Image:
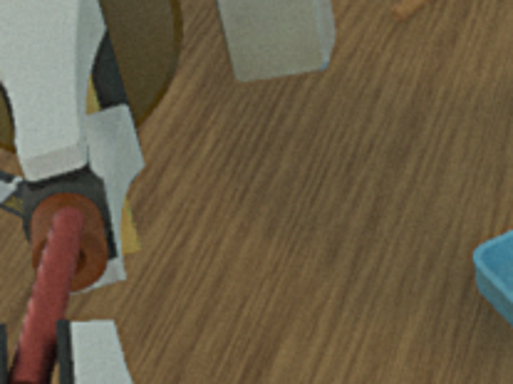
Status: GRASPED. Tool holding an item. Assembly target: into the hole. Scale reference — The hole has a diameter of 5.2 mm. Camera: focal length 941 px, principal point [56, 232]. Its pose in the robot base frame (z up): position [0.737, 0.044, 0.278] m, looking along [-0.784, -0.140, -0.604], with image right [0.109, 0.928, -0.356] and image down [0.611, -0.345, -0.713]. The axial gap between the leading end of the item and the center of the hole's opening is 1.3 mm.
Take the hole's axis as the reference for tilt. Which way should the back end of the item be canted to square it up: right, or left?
It should be canted right.
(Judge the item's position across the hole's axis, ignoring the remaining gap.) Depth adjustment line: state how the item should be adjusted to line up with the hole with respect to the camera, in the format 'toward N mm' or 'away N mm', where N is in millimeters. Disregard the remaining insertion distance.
away 7.3 mm
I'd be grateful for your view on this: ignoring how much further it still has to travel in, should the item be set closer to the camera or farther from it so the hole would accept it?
farther
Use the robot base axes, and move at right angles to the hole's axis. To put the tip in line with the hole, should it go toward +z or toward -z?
-z
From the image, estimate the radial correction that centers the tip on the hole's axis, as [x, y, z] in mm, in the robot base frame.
[1.4, -2.5, -6.7]
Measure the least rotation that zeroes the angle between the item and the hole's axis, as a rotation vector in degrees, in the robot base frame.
[-2, 4, 8]
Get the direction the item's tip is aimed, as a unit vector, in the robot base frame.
[-0.95, 0.14, -0.27]
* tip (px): [69, 222]
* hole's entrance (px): [70, 260]
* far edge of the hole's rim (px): [71, 275]
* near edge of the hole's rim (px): [68, 246]
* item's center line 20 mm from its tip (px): [52, 286]
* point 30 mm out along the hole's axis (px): [80, 372]
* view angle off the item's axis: 26 deg
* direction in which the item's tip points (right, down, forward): [0.12, -0.44, 0.89]
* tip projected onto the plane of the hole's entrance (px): [68, 218]
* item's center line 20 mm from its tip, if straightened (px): [75, 288]
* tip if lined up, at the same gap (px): [70, 264]
